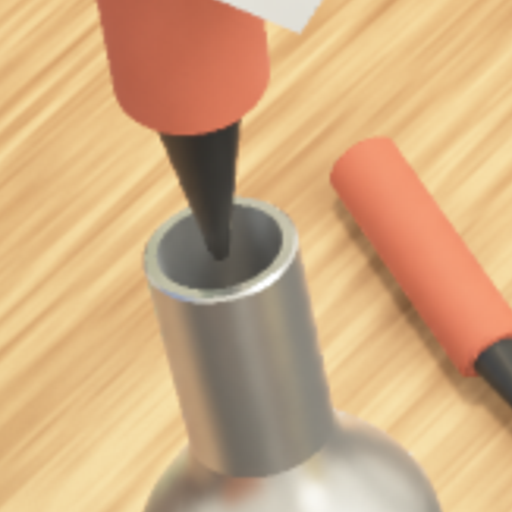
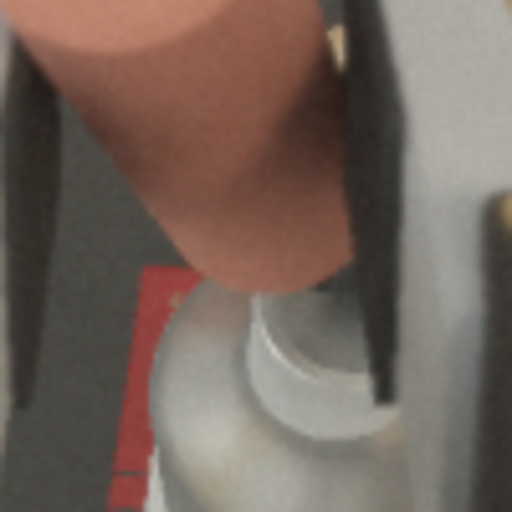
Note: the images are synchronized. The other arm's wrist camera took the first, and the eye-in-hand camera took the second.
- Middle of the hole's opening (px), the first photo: (219, 246)
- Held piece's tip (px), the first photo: (219, 252)
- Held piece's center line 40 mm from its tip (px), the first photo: (181, 14)
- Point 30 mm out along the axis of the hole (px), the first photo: (172, 48)
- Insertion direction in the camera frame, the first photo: [0.18, 0.71, 0.69]
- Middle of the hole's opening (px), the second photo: (355, 297)
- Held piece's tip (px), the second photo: (319, 280)
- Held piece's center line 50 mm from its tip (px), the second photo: (232, 121)
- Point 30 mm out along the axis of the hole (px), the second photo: (380, 217)
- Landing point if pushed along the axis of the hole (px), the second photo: (317, 285)
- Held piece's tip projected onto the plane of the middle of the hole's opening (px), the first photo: (222, 266)

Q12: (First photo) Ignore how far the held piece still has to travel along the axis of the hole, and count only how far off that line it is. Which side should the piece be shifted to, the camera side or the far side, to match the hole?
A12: The far side, 3.8 mm.

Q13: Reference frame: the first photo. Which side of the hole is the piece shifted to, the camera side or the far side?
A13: The camera side, 3.8 mm.

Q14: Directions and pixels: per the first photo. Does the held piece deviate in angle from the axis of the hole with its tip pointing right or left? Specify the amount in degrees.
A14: Left, 3°

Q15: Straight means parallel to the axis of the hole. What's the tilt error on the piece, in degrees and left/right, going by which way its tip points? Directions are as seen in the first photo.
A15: 3° left

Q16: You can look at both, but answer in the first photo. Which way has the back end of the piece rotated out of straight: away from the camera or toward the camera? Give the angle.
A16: Toward the camera, 10°

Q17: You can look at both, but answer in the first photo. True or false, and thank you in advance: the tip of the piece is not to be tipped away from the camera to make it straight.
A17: True
